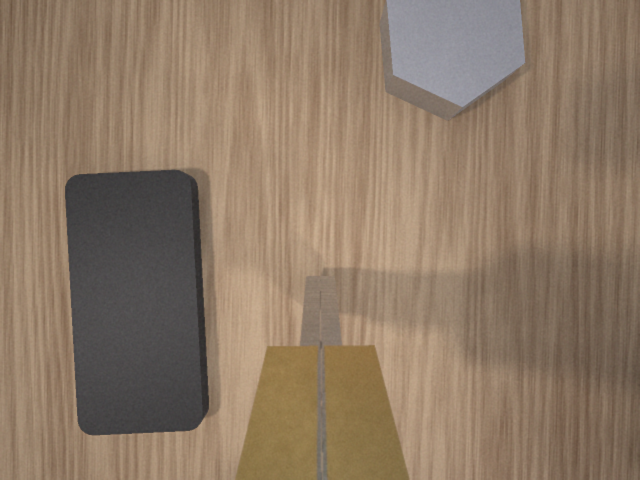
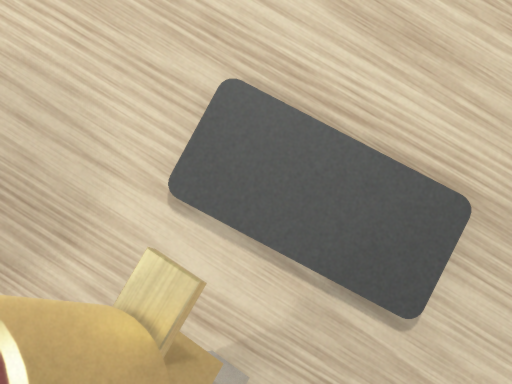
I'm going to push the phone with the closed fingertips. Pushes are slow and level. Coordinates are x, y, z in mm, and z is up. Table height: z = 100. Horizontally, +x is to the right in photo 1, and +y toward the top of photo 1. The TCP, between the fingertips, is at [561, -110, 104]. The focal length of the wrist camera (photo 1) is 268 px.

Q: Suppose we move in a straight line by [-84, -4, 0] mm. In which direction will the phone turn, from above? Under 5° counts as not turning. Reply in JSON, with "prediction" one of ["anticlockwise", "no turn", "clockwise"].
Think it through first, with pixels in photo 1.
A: The push goes from [320, 292] to [163, 299].
In photo 1, it goes mostly left.
The center of mass is at [139, 301].
The push's line passes through the center of mass.
Pushing left, through the center of mass, slides it with almost no turn.
Answer: {"prediction": "no turn"}
